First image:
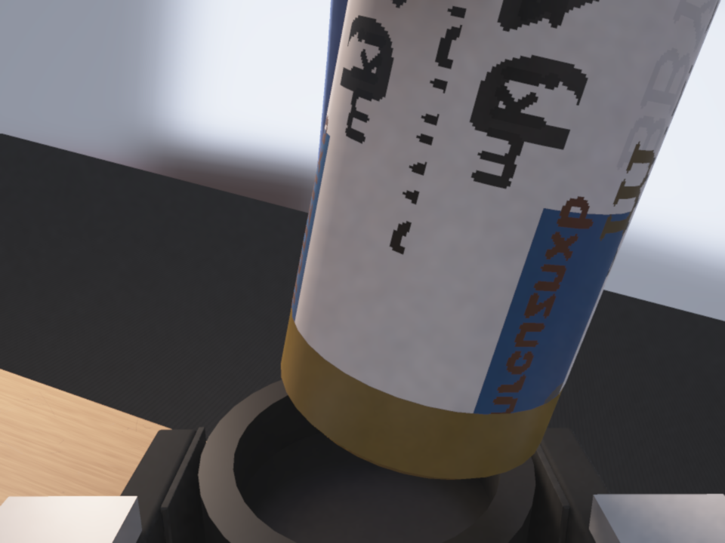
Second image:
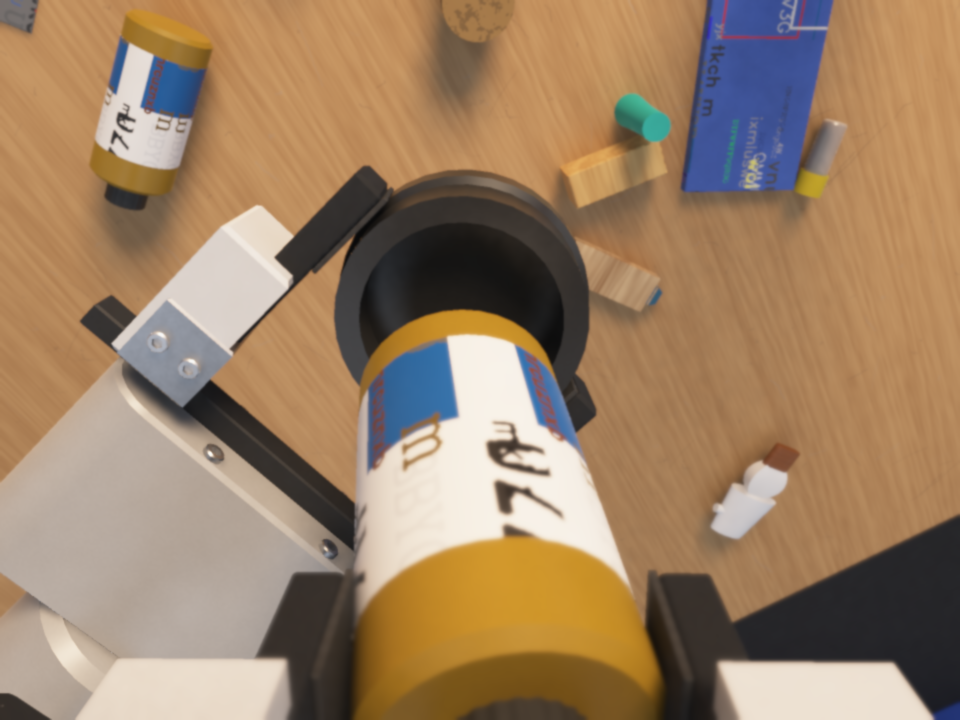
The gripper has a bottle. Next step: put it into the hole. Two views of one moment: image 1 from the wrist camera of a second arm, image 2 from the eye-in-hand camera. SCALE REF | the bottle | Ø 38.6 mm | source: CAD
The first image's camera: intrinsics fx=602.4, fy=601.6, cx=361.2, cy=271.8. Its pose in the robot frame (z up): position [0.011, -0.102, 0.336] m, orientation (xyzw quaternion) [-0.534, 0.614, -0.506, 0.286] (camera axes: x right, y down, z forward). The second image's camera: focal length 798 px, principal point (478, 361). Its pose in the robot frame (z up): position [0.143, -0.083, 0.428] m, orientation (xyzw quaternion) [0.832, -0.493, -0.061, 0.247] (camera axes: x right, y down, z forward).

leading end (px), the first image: (409, 394)
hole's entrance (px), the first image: (366, 450)
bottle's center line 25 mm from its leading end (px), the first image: (454, 238)
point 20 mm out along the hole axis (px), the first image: (369, 344)
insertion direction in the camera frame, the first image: [-0.01, 0.93, 0.38]
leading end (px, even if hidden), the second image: (457, 391)
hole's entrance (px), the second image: (461, 323)
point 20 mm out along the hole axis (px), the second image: (457, 360)
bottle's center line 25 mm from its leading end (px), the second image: (469, 471)
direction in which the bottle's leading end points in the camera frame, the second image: [-0.11, -0.52, 0.85]
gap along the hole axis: 15.2 mm
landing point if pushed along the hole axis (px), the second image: (459, 361)
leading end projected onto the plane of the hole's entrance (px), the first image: (404, 476)
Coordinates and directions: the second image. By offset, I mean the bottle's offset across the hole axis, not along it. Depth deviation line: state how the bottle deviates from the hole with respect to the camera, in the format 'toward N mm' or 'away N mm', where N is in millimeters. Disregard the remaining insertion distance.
away 8.6 mm
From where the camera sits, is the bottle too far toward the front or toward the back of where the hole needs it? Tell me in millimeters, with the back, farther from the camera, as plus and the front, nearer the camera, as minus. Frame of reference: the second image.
+8.6 mm
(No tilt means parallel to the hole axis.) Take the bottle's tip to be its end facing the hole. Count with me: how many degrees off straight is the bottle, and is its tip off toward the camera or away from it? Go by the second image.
8 degrees, toward the camera.
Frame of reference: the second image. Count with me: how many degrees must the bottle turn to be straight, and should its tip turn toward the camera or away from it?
8 degrees, away from the camera.
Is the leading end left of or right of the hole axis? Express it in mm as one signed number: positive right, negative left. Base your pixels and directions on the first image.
6.3
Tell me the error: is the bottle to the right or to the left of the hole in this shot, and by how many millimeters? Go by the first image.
To the right, 6.3 millimeters
